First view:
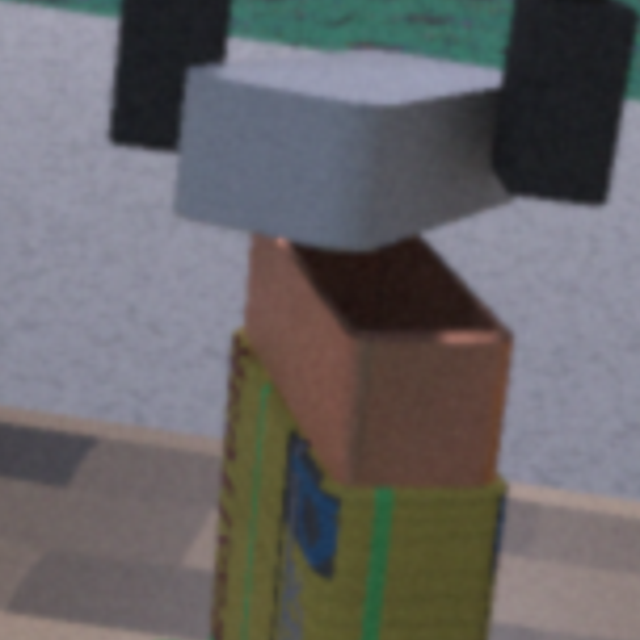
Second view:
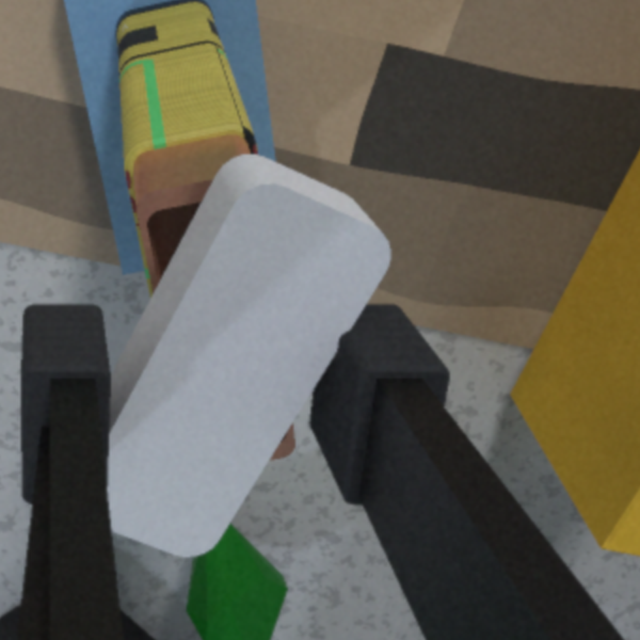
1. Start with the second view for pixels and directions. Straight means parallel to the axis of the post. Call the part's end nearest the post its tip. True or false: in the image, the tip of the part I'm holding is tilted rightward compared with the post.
False
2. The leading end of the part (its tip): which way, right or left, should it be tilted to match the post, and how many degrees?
Right, 4°
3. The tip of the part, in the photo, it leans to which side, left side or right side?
left
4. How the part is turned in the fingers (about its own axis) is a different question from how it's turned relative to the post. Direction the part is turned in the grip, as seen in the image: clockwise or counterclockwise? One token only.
clockwise
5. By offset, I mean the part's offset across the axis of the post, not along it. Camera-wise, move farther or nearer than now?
Farther
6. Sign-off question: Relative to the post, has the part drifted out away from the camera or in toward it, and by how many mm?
In toward the camera, 2 mm
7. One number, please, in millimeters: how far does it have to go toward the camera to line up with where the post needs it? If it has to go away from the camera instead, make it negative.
-2 mm
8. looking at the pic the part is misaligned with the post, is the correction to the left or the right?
to the right
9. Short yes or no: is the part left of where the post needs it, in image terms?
Yes
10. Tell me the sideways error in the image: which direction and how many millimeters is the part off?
Left, 1 mm
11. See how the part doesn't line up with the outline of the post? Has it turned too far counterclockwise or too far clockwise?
clockwise
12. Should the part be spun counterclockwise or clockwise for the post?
Counterclockwise
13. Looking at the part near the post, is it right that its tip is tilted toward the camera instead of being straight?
No
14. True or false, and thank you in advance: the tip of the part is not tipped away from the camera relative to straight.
False
